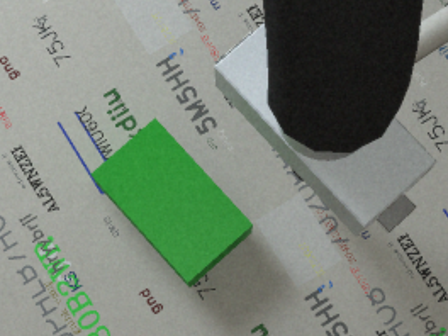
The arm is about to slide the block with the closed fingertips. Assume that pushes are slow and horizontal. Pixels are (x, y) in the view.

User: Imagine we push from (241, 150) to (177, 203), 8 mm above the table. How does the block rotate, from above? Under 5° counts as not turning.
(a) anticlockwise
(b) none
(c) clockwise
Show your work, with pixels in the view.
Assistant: In the view, it goes mostly left.
The center of mass is at (172, 204).
The push's line passes through the center of mass.
Pushing left, through the center of mass, slides it with almost no turn.
Answer: b
